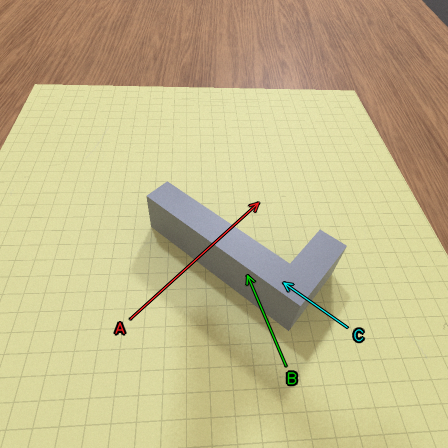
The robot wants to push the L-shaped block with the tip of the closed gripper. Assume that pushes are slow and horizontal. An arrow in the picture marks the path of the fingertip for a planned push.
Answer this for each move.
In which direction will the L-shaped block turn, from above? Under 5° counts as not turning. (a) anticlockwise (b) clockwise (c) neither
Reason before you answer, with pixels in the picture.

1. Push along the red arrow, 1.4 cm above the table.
Center of mass: (243, 255)
Path: (130, 318) to (258, 203)
Looking along the push, its line passes 1.5 cm left of the center of mass.
Pushing on the left turns it clockwise.
Answer: b
